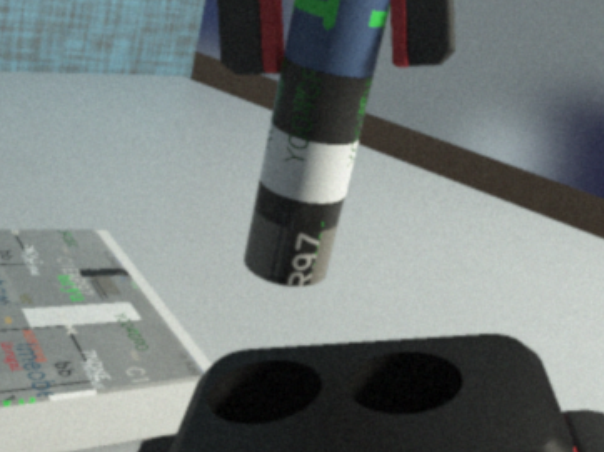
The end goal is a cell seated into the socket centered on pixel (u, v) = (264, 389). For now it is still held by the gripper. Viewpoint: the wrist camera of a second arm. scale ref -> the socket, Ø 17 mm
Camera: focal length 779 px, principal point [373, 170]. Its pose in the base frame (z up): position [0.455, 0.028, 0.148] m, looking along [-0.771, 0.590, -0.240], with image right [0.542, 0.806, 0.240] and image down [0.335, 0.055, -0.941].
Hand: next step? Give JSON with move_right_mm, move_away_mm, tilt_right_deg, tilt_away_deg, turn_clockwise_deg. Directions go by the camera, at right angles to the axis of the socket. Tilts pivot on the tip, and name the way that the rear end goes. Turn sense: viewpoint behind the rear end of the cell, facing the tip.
{"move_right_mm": -5.5, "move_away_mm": -20.4, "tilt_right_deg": -17, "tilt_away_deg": 6, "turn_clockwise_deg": 0}
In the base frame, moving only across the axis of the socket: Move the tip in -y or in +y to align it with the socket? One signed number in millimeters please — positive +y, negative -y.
-13.0
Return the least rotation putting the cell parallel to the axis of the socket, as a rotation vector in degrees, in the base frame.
[13, -12, -2]
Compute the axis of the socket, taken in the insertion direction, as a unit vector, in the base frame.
[0.14, 0.28, -0.95]
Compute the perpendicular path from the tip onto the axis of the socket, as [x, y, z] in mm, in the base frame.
[16.6, -13.0, -1.3]
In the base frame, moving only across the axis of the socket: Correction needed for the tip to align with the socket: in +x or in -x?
+x
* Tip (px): [285, 267]
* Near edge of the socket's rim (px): [267, 422]
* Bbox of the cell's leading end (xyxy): [243, 247, 326, 288]
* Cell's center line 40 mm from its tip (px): [334, 38]
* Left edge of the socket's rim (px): [206, 399]
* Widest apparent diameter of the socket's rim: 117 px
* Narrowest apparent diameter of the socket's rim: 61 px
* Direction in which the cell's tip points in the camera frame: [-0.23, 0.92, 0.33]
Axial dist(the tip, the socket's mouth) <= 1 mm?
No
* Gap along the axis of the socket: 10.4 mm
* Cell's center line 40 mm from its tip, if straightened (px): [257, 30]
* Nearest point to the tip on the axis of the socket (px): [256, 326]
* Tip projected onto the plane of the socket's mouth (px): [291, 322]
